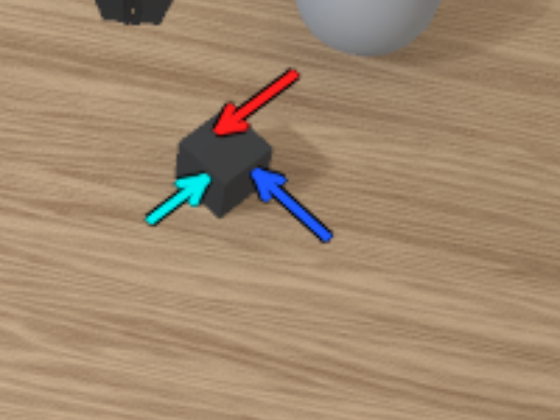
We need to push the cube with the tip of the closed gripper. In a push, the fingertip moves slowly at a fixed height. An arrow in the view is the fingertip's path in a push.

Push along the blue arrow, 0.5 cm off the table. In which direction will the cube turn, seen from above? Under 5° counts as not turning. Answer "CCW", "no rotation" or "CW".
CCW
